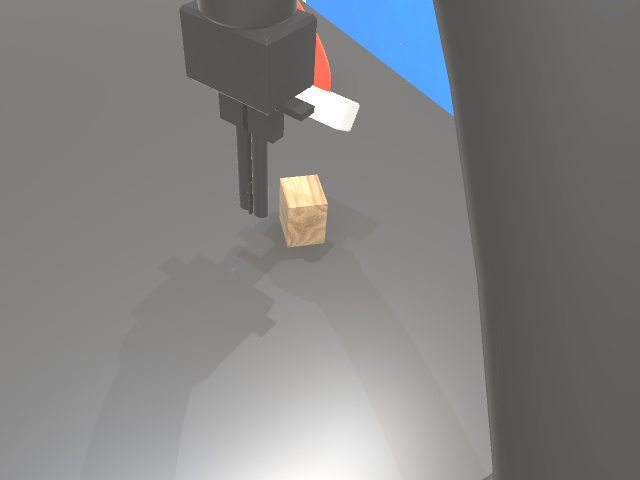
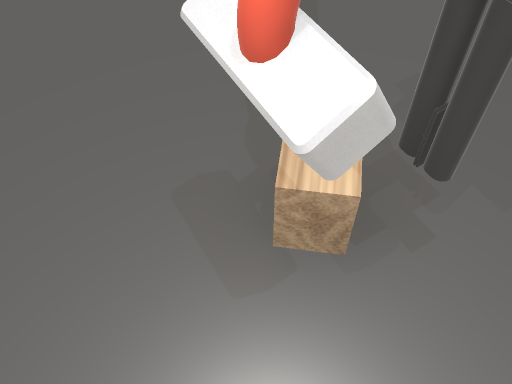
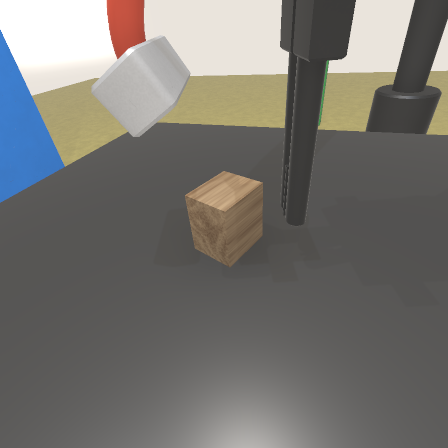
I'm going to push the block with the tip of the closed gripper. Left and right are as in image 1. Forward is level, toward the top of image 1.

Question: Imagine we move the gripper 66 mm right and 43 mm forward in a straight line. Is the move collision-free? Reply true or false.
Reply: false
